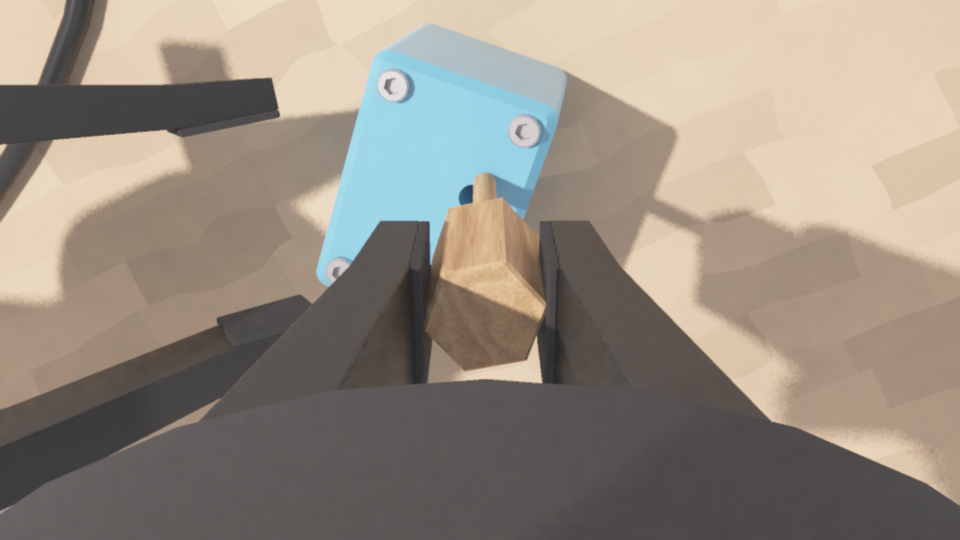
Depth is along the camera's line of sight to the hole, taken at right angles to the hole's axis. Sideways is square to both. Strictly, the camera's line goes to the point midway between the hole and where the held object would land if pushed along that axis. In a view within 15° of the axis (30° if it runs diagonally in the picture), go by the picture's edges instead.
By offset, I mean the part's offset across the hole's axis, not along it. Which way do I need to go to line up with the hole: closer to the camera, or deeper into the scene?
Deeper into the scene.

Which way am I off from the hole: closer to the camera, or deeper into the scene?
Closer to the camera.

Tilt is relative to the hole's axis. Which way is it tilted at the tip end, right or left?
left

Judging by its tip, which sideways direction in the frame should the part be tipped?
Right

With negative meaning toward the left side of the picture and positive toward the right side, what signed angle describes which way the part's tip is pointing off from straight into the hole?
-6.5°

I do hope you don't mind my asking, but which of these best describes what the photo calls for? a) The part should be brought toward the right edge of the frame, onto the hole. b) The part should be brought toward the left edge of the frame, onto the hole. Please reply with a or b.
b

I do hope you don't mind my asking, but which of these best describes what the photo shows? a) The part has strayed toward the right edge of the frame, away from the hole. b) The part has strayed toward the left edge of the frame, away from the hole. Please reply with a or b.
a
